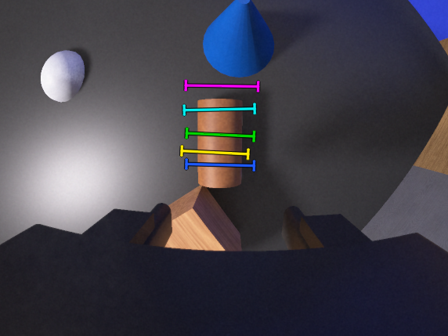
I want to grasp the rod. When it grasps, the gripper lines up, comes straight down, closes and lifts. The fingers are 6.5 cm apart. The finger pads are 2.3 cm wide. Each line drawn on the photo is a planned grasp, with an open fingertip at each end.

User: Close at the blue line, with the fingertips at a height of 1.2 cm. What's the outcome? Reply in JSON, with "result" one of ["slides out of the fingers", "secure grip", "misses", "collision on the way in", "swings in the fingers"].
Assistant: {"result": "secure grip"}
